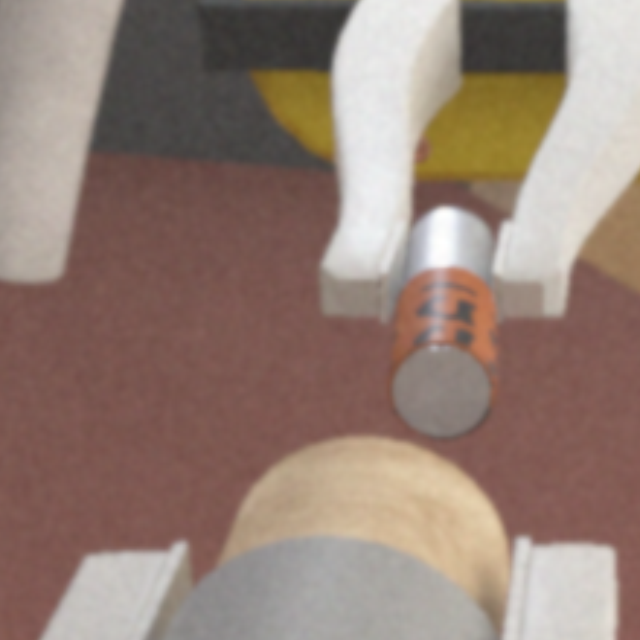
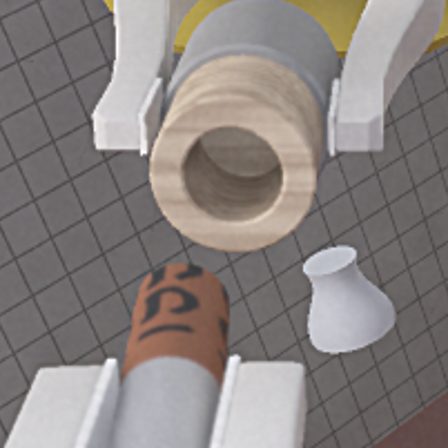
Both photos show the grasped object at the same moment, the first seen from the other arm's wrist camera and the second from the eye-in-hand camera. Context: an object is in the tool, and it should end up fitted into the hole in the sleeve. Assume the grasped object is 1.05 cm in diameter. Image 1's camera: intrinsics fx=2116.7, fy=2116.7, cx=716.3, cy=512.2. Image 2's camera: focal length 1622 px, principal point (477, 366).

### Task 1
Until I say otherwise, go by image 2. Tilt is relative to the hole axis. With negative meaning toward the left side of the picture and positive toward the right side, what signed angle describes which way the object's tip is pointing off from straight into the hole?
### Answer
-4°
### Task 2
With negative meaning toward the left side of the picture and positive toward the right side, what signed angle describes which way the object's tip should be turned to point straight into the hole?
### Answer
+4°
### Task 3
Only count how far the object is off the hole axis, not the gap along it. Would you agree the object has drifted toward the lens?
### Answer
No
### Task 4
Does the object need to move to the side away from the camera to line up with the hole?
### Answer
No
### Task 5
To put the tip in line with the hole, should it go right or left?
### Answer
right
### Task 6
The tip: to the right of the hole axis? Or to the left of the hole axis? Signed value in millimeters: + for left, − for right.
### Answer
+1.4
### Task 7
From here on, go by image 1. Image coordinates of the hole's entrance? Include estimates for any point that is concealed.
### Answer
(371, 561)
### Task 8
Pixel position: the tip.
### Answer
(441, 392)
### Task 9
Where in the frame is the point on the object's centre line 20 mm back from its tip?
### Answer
(446, 322)
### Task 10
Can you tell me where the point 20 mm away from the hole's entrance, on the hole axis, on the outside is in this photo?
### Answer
(399, 459)
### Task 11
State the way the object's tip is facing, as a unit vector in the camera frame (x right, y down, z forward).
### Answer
[0.09, 0.42, -0.90]
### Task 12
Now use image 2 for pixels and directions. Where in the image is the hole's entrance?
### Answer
(233, 176)
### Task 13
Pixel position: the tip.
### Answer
(183, 304)
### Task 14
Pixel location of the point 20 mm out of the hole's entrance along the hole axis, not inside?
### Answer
(217, 231)
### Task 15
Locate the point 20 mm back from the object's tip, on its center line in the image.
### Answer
(172, 386)
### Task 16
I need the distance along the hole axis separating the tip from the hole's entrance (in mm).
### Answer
39.1
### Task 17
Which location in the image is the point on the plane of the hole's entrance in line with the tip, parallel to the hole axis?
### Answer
(219, 186)
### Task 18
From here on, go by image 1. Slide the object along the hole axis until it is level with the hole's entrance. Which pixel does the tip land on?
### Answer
(396, 576)
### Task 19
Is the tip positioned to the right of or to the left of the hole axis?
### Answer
right
